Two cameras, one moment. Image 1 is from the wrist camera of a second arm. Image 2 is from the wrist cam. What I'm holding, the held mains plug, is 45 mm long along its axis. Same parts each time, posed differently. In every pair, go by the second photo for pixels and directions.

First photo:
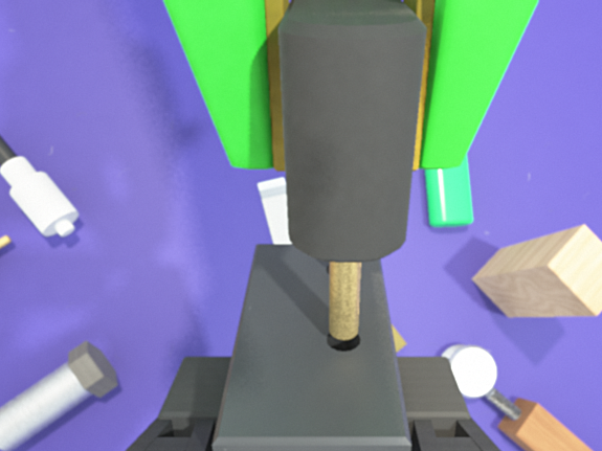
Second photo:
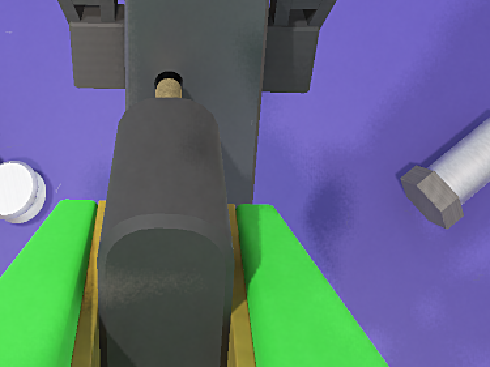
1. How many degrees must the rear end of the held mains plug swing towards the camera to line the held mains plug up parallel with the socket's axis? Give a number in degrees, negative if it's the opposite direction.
0
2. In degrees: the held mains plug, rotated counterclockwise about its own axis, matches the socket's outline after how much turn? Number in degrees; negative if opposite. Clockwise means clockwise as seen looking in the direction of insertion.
0
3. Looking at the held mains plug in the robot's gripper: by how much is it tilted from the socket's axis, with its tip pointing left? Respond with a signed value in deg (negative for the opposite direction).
0
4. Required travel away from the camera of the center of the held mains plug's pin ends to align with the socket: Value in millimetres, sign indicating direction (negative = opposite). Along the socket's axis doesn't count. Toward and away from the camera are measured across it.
0.0
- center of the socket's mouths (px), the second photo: [168, 129]
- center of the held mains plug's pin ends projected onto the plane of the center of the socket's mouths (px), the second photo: [168, 129]

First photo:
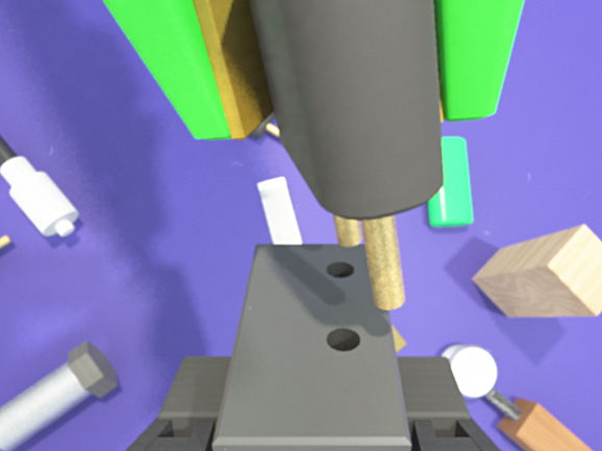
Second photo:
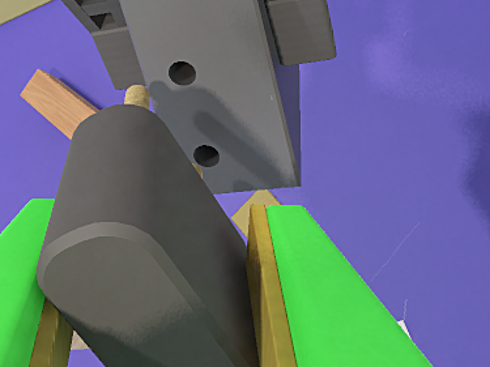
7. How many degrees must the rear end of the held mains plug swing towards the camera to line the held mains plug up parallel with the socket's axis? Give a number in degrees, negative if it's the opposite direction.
-4
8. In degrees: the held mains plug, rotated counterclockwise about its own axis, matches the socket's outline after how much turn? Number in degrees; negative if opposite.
-15
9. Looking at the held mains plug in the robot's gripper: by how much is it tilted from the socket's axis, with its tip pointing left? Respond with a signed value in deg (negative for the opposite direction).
9
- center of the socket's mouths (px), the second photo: [194, 116]
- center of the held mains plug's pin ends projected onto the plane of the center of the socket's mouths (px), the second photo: [172, 109]

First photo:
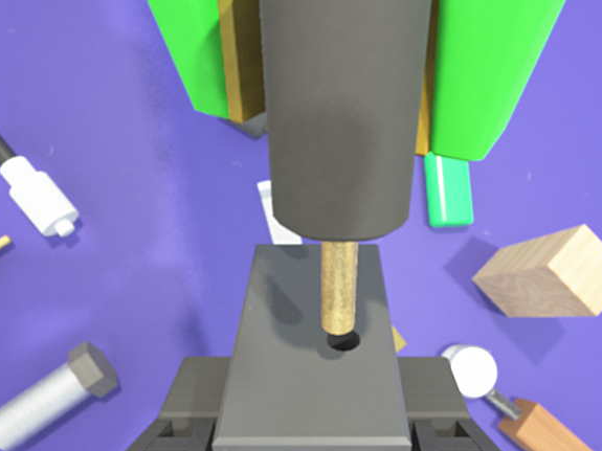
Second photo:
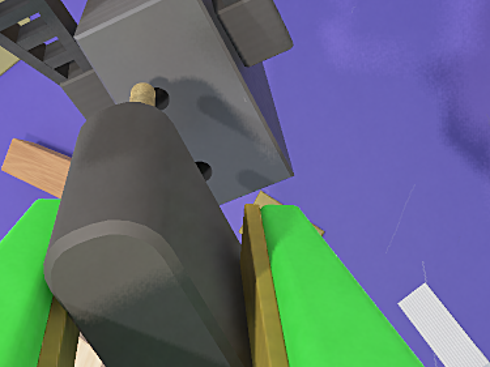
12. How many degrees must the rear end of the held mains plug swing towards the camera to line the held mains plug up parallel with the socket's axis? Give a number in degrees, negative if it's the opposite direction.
0
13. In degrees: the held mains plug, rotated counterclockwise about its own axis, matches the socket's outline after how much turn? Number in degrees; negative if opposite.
1
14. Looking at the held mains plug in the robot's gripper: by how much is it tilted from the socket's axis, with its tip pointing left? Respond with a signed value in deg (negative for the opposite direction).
0
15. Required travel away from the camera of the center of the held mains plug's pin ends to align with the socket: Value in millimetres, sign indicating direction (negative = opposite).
6.3
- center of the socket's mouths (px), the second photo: [178, 136]
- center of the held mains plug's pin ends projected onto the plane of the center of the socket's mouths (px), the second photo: [167, 109]

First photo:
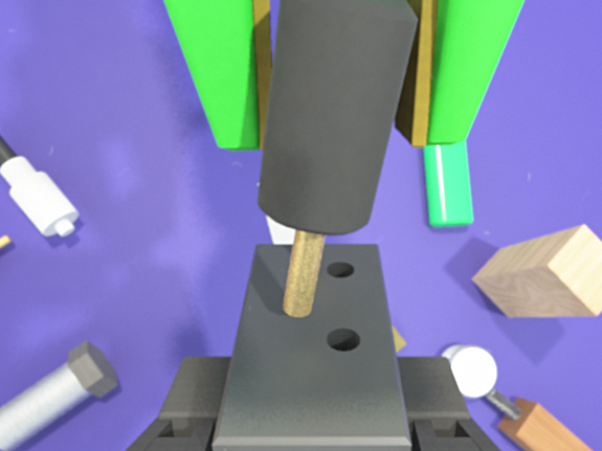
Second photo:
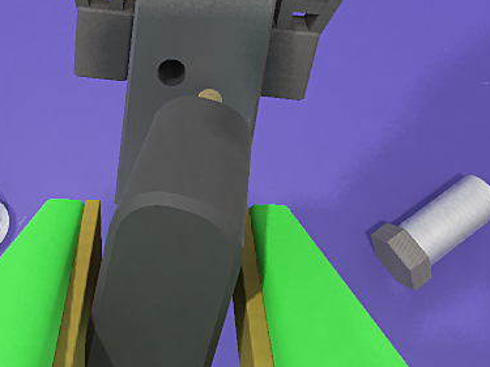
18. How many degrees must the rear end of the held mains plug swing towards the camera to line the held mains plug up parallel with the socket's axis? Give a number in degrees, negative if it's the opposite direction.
0
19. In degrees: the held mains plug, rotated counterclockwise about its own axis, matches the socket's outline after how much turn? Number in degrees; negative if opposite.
5
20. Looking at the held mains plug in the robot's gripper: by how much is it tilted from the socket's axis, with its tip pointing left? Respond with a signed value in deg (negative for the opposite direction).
-10
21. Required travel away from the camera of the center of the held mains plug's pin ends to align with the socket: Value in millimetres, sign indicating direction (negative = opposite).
-3.8
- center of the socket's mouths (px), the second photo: [165, 119]
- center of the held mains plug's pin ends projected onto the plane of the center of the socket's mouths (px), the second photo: [197, 137]

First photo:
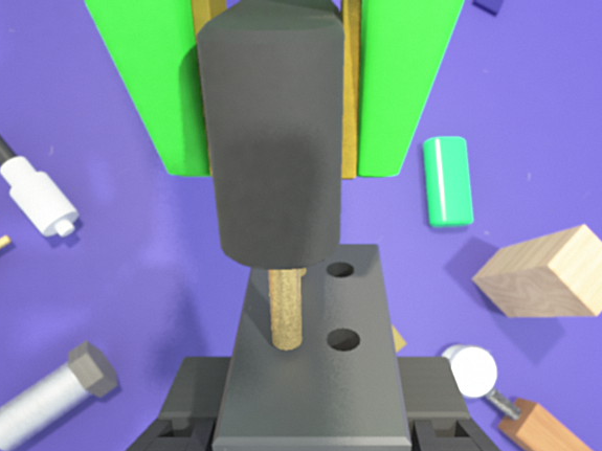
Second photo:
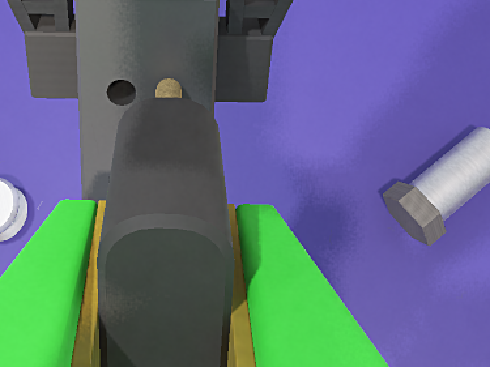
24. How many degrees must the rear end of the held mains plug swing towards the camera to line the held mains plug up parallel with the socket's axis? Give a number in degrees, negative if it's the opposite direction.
2
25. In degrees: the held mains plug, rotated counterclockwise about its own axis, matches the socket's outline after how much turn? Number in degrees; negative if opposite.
0
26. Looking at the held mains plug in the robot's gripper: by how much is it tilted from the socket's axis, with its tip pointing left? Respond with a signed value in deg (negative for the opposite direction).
0
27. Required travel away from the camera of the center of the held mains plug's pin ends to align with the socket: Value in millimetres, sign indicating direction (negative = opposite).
2.1
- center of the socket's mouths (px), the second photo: [121, 138]
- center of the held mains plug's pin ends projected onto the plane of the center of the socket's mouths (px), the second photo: [168, 132]

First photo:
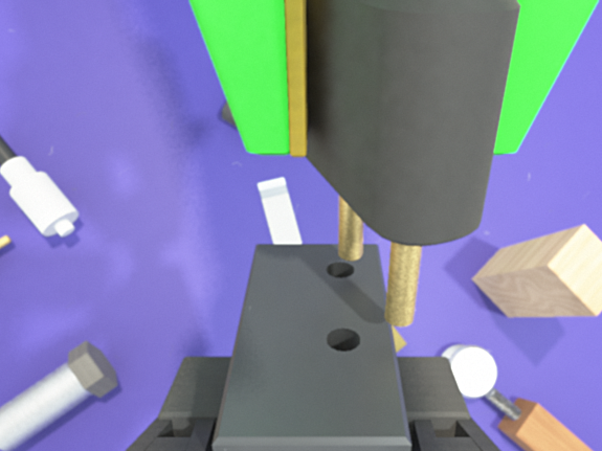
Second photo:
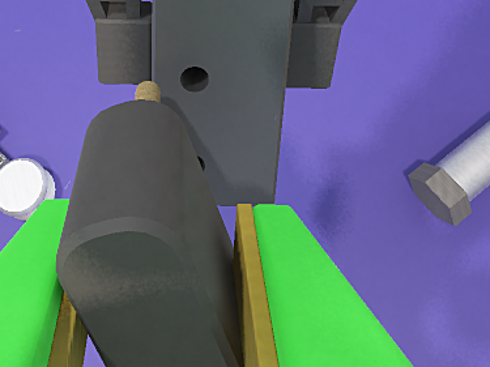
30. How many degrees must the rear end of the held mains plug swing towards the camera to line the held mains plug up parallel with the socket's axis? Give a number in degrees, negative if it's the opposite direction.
0
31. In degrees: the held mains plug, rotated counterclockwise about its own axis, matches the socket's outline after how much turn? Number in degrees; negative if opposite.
-21
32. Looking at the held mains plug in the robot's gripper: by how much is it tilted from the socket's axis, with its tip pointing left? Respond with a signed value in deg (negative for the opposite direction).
0
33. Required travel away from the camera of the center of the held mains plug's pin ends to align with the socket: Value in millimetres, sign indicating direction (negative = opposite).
0.3
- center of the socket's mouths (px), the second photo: [193, 124]
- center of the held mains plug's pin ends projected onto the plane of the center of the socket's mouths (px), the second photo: [166, 122]
